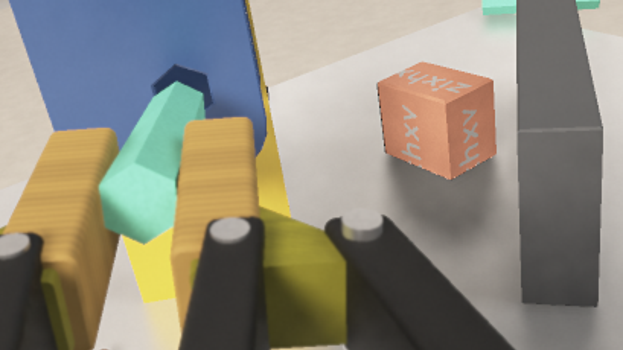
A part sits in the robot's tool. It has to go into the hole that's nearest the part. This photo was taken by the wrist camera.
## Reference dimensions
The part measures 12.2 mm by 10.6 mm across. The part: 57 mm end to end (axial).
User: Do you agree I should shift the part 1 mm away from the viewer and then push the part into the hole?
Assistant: No. Swing the part's rear end 4° to the right and 9° away from the viewer, pivoting on its tip. Roll it 7° anticlockwise, as seen from its rear end. Then make that move, and push it straight in.
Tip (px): [179, 109]
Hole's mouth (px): [183, 95]
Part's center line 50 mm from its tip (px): [146, 188]
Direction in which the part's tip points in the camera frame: [0.04, -0.30, 0.95]
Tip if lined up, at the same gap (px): [181, 115]
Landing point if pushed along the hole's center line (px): [182, 89]
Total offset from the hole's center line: 2 mm
